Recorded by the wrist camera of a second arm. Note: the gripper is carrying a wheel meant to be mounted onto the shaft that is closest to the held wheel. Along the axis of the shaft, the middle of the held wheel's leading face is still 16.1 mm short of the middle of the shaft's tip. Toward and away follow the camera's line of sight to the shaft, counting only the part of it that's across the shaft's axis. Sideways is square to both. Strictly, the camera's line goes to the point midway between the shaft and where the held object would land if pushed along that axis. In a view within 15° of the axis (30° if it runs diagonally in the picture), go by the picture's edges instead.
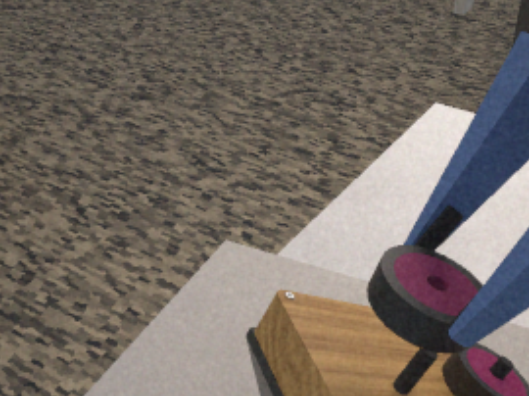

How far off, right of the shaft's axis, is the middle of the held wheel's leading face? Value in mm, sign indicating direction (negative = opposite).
-12

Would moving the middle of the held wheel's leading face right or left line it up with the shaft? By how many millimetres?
12 mm right

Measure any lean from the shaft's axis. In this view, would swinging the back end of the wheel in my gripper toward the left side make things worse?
Yes

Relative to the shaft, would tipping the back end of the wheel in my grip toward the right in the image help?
Yes

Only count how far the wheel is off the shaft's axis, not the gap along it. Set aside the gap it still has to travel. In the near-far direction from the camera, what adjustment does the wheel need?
Move it farther from the camera.

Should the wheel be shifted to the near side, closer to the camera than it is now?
No

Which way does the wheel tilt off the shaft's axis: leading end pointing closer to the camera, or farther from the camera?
farther
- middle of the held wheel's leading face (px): (421, 311)
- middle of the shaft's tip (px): (430, 351)
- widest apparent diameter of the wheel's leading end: 119 px
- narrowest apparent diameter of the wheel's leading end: 63 px
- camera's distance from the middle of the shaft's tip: 23.4 cm
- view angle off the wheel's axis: 58.1 degrees
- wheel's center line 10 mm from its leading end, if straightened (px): (436, 291)
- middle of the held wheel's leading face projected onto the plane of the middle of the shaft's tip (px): (398, 342)
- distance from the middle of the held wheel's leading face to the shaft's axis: 17 mm
